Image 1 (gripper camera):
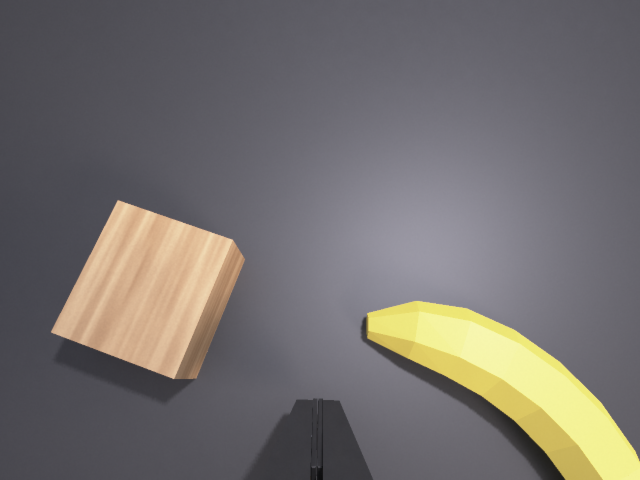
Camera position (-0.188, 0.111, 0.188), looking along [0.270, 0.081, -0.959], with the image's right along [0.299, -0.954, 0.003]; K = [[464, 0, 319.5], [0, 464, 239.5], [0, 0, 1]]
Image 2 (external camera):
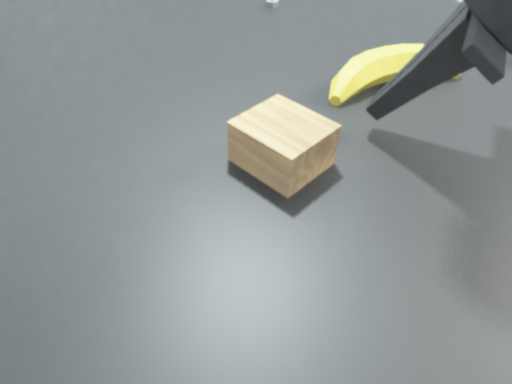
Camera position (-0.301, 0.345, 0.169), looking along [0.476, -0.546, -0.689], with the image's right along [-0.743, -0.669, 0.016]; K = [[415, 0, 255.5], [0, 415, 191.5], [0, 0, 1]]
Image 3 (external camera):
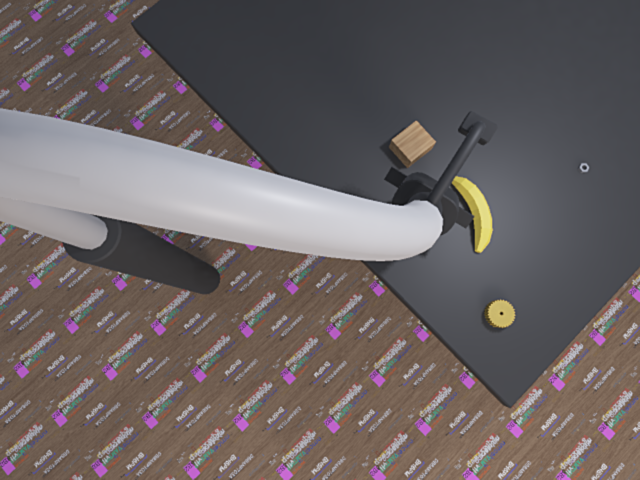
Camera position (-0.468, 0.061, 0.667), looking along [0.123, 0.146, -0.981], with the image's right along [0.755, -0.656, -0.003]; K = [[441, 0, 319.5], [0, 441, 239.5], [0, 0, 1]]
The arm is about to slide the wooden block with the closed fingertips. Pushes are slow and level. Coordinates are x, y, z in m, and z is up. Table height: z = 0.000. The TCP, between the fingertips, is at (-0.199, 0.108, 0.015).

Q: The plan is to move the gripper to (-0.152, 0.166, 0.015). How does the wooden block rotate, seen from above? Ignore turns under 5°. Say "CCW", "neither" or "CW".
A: CCW
